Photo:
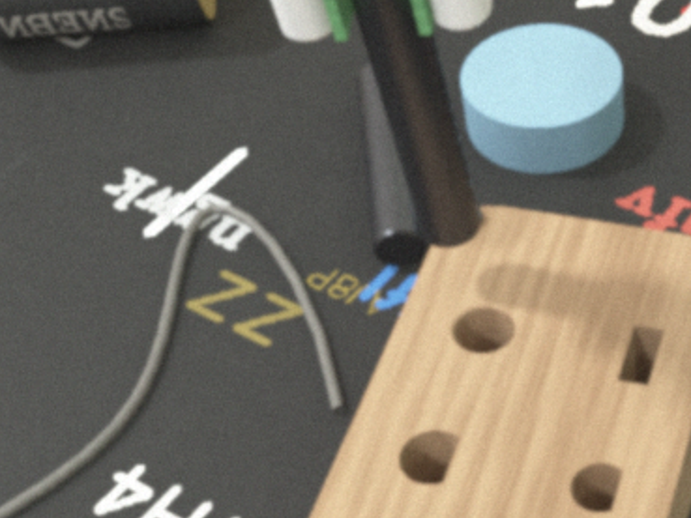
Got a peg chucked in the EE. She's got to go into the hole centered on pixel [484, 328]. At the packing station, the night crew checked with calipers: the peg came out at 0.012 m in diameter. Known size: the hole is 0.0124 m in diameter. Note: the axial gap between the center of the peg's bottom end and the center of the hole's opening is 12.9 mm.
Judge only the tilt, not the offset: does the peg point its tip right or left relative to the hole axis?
right
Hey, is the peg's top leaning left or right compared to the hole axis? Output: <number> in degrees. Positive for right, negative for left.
-4
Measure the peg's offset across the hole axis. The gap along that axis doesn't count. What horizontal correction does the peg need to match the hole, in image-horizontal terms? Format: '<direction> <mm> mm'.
right 3.1 mm
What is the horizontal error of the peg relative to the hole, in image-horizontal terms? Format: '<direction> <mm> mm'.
left 3.1 mm
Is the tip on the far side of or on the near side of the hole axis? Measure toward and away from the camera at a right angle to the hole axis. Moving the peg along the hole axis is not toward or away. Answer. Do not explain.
far side
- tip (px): x=451, y=229
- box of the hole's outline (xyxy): [453, 305, 514, 351]
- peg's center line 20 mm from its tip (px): x=429, y=149
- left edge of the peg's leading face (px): x=425, y=234
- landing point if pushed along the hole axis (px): x=459, y=275
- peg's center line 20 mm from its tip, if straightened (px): x=437, y=148
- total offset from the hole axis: 15.9 mm
